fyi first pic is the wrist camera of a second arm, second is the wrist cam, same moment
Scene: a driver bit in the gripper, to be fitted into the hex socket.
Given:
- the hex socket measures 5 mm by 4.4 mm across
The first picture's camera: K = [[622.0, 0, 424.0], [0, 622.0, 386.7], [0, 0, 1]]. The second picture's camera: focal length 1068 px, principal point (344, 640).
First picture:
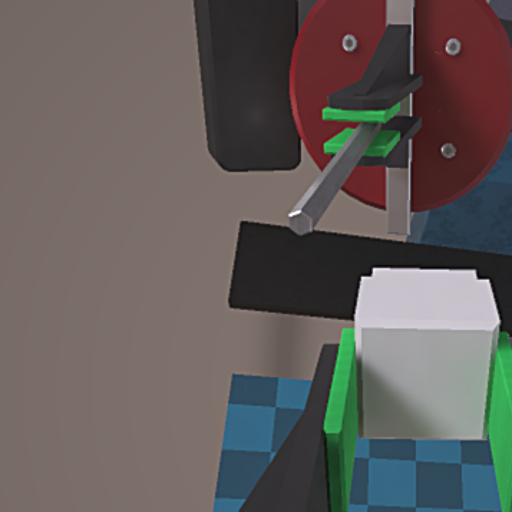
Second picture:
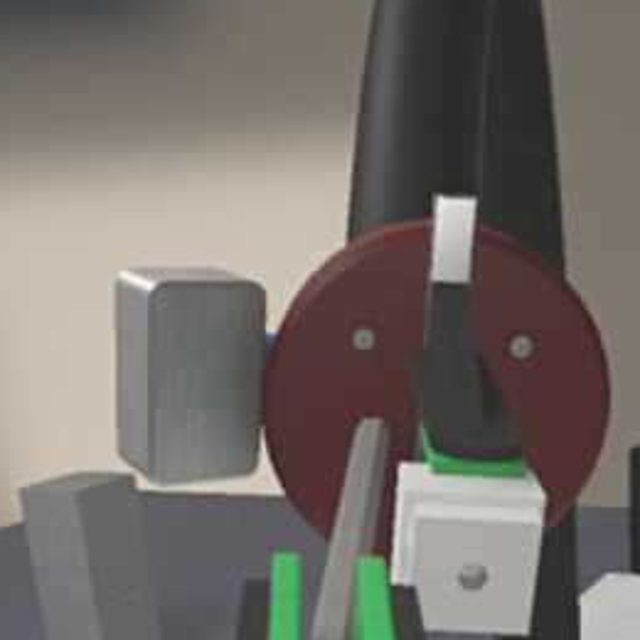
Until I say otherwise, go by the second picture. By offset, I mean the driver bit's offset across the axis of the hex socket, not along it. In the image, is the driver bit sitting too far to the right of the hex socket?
No
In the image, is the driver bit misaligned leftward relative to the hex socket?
Yes
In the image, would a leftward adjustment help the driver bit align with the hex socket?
No
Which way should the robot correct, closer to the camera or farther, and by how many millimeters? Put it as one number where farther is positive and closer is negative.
+25.2 mm
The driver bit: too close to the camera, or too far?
Too close
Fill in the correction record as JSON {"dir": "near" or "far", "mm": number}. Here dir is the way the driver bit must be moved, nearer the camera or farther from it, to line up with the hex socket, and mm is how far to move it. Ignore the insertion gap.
{"dir": "far", "mm": 25.2}
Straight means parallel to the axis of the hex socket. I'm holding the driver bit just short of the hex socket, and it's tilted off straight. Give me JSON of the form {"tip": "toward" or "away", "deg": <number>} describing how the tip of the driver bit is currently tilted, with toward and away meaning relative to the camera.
{"tip": "toward", "deg": 6}
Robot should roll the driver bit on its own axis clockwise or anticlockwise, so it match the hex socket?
clockwise
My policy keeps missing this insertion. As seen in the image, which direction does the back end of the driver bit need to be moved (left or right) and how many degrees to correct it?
Right, 6 degrees
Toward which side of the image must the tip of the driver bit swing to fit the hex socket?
Left
